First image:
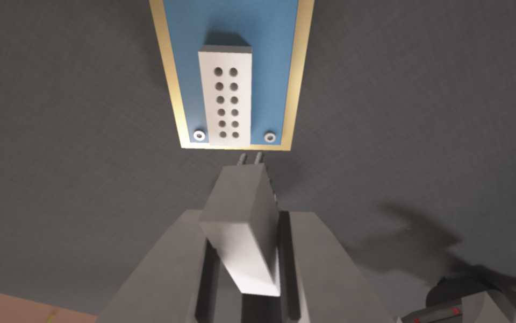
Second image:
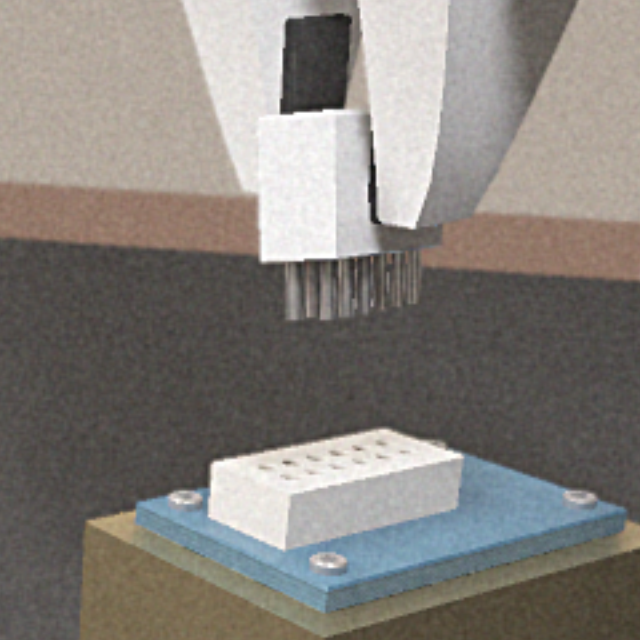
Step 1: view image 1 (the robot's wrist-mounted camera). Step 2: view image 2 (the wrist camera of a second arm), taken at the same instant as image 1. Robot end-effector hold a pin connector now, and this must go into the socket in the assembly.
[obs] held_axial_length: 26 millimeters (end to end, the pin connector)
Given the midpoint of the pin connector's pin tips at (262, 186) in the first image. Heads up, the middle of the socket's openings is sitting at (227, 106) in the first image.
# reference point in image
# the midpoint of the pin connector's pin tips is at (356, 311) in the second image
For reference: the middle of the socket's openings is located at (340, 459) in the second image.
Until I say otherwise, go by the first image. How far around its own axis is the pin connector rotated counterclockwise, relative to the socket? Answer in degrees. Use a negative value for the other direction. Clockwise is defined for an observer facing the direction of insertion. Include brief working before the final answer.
Across its leading end, its midline runs from (252, 187) to (273, 186)
Matched to the socket, that would run from (252, 185) to (273, 188)
So it's rolled about 17° counterclockwise
=> 17
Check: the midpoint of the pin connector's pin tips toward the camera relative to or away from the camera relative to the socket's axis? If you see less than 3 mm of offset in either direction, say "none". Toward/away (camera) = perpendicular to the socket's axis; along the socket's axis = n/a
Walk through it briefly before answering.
The first image: leading end at (262, 186), socket at (227, 106)
The second image: leading end at (356, 311), socket at (340, 459)
Let g be the gap along the axis, d the offset away from the first image's camera, and s the offset to the right in the first image
s ≈ 14.2 mm
In the first image it looks 22.1 mm out along the axis: 0.46 g + 0.87 d - 0.15 s = 22.1
In the second image it looks 20.5 mm out along the axis: 0.96 g - 0.2 d - 0.21 s = 20.5
Solving: g = 27.3 mm, d = 13.4 mm
=> away
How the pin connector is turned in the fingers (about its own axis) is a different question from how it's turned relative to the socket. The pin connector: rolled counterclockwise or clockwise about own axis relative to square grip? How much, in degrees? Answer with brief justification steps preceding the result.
Across its leading end, its midline runs from (252, 187) to (273, 186)
Square in the fingers, that would run from (252, 185) to (273, 188)
So it's rolled about 17° counterclockwise
=> counterclockwise, 17°
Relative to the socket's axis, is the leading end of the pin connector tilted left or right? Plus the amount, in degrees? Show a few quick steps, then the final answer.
Leading end at (262, 186)
20 mm back along its center line: (249, 241)
If it were straight, that would be at (264, 243)
The difference has a component of 14.6 px left
At about 3.87 px/mm, that's 14.6 / 3.87 = 3.8 mm
Its back end leans asin(3.8 / 20) = 11° that way, so its leading end points right
=> right, 11°
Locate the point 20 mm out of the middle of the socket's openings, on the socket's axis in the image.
(221, 136)
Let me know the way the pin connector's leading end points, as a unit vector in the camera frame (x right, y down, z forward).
[0.19, -0.62, 0.76]
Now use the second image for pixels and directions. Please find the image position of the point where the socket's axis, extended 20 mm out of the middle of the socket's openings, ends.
(354, 332)
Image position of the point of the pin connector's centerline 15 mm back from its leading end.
(354, 200)
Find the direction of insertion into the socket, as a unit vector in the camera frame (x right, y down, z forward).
[-0.04, 0.91, 0.40]
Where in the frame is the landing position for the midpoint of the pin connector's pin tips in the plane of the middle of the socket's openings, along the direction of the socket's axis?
(335, 498)
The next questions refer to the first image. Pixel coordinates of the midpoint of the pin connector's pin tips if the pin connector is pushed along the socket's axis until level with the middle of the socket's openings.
(261, 138)
